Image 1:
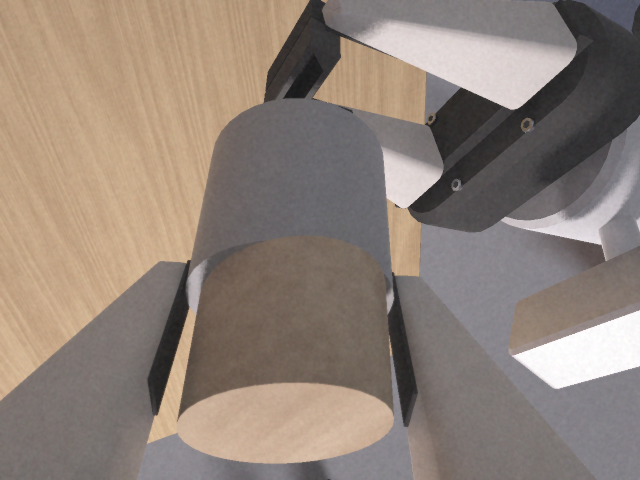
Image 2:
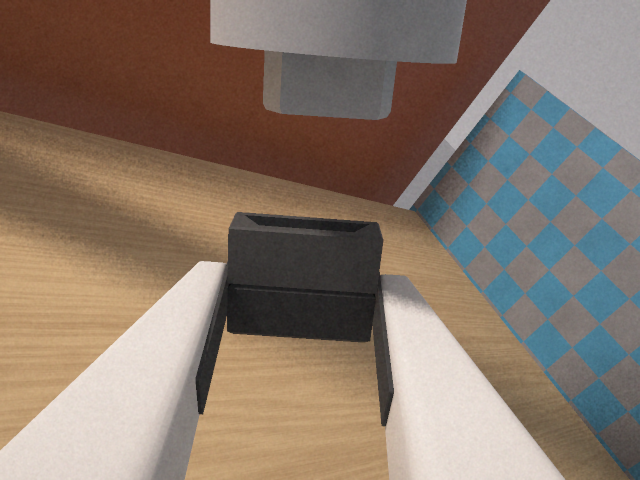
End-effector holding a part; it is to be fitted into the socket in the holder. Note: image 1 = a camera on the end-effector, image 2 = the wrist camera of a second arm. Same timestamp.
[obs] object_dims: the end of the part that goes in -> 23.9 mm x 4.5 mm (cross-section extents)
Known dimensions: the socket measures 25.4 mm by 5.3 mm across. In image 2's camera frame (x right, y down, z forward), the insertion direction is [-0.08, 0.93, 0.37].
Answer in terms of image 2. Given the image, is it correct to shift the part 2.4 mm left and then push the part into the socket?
No. Turn the part 5° clockwise, as seen from its tail end. Then make that move, and push it straight in.
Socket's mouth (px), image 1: (298, 90)
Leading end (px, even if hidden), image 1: (299, 137)
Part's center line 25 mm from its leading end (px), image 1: (295, 215)
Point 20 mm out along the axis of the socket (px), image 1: (295, 140)
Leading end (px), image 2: (328, 115)
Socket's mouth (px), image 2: (307, 224)
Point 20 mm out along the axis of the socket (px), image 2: (314, 121)
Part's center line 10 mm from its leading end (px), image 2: (333, 57)
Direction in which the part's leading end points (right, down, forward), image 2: [-0.08, 0.93, 0.37]
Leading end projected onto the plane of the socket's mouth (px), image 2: (319, 225)
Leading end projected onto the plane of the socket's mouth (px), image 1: (303, 84)
